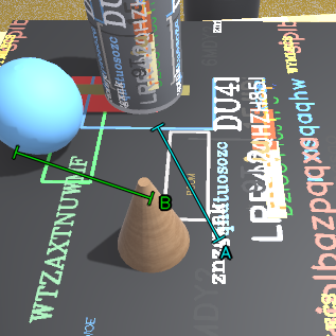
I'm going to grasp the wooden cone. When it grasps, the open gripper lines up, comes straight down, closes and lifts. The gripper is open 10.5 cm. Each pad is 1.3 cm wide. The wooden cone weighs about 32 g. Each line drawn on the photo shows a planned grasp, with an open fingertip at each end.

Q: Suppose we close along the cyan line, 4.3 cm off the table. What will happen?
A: The fingers miss it, and close on air.
